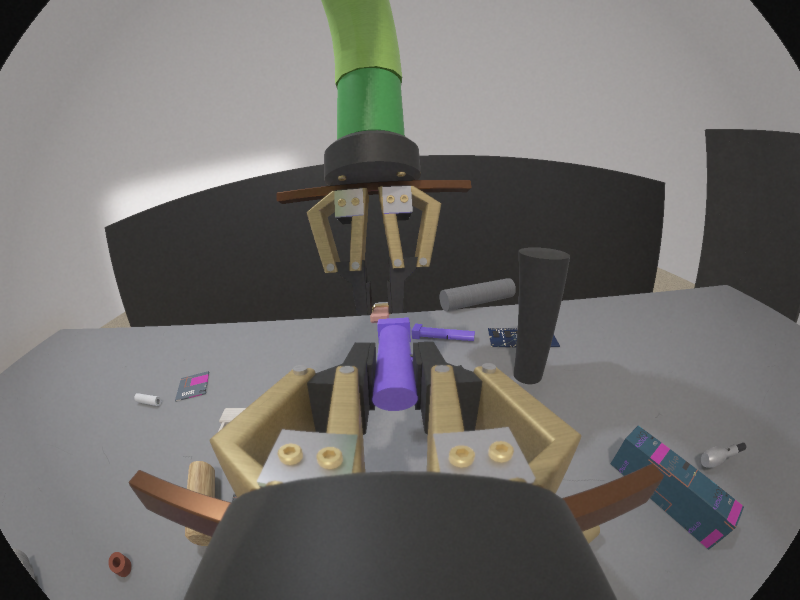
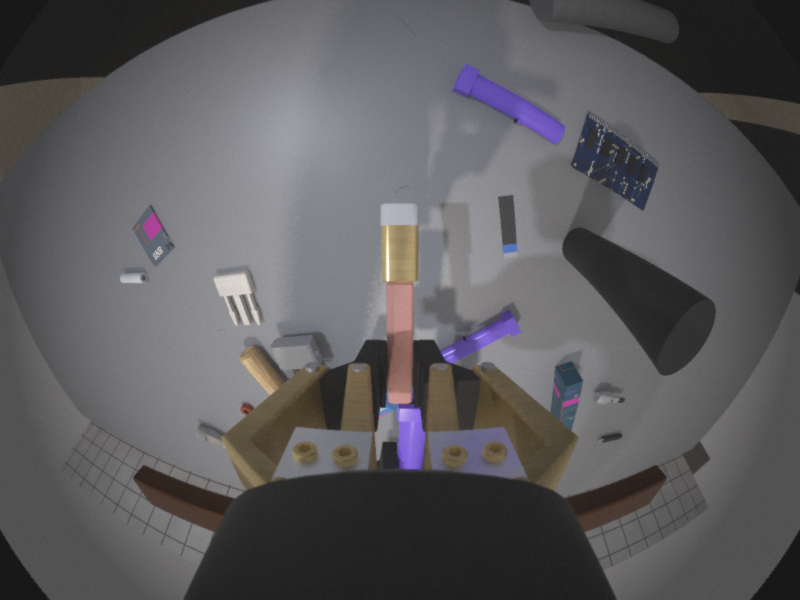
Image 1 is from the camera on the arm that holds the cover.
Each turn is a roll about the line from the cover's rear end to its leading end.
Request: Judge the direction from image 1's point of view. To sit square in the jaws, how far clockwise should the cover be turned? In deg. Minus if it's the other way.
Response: 3
